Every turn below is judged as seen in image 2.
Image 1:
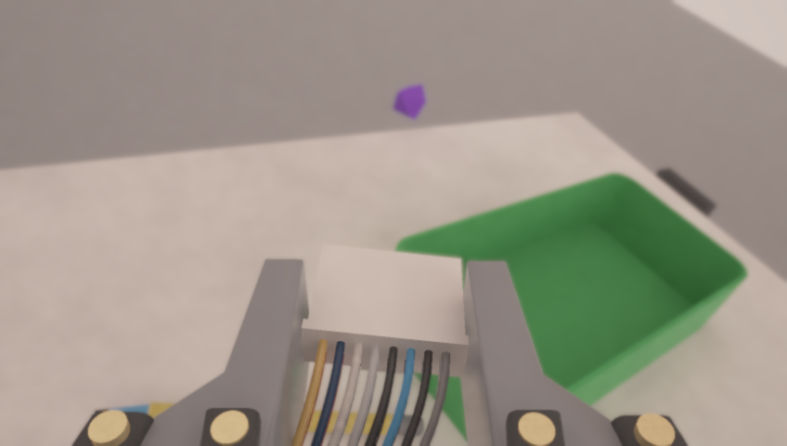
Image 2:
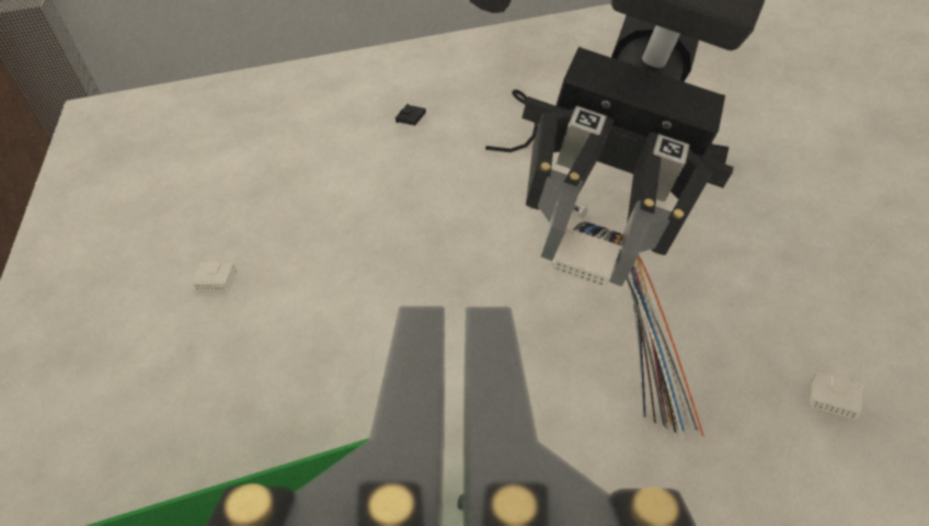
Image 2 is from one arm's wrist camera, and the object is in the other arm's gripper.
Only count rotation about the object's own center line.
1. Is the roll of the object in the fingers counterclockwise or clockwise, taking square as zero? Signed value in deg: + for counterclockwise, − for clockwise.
5
